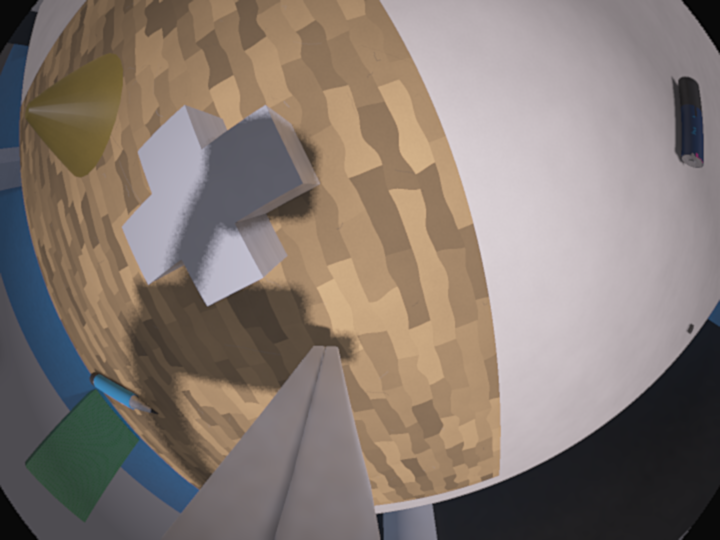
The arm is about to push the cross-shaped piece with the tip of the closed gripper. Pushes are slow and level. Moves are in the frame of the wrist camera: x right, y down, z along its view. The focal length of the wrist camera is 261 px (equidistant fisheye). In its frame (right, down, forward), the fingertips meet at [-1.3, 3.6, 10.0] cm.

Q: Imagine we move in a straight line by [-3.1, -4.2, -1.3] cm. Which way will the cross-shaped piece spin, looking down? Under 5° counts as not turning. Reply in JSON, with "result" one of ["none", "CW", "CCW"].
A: {"result": "none"}

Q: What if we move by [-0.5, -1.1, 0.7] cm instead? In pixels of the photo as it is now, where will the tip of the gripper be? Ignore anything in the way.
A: [316, 327]

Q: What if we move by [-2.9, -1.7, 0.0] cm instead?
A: [256, 316]

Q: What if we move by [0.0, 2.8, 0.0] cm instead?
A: [329, 418]

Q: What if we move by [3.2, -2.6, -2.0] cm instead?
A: [420, 300]
